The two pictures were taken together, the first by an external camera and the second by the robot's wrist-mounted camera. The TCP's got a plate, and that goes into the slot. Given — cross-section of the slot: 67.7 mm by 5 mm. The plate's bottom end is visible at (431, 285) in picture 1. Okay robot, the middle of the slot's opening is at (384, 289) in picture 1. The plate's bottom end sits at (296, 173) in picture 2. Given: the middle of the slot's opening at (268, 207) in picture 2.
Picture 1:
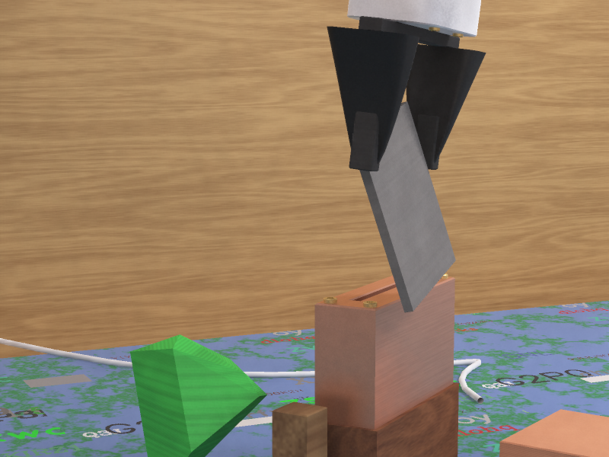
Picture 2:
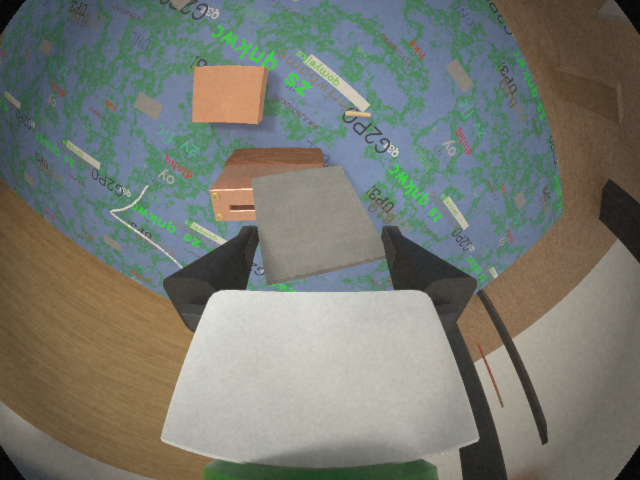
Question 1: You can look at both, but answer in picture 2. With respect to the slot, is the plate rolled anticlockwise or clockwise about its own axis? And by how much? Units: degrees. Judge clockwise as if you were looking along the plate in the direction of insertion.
anticlockwise, 3 degrees
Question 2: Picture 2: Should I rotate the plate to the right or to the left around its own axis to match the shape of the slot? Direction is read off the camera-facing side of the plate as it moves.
right
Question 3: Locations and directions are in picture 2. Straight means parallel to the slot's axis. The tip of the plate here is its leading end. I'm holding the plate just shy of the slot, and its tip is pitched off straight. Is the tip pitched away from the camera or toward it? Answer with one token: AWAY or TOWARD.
TOWARD
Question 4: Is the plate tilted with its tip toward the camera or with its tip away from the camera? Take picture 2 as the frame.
It's tilted 12° with its tip toward the camera.
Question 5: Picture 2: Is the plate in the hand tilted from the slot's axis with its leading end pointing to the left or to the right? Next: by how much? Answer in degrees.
left, 14 degrees
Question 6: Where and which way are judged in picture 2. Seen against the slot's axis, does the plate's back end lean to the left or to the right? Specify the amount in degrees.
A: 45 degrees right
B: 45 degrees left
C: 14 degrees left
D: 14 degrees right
D
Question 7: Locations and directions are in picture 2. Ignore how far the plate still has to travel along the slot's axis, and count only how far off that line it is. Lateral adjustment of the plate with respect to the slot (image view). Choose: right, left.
Left
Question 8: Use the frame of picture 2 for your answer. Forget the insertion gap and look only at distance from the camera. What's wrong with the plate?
Too close to the camera.
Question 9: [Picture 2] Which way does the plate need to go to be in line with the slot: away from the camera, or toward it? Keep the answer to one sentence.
It needs to go away from the camera.
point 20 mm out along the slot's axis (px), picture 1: (384, 249)
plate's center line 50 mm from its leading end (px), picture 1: (400, 187)
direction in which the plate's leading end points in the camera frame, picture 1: [0.30, 0.93, 0.21]
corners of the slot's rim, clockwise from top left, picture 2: (229, 205), (308, 205), (308, 210), (230, 210)
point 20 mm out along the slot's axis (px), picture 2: (266, 221)
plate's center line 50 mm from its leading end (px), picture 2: (314, 222)
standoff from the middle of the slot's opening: 8.5 mm
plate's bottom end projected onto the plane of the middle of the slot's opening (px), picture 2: (296, 169)
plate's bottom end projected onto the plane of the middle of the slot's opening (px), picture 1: (431, 303)
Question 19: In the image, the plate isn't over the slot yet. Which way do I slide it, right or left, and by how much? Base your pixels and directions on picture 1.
Left, 22.9 mm
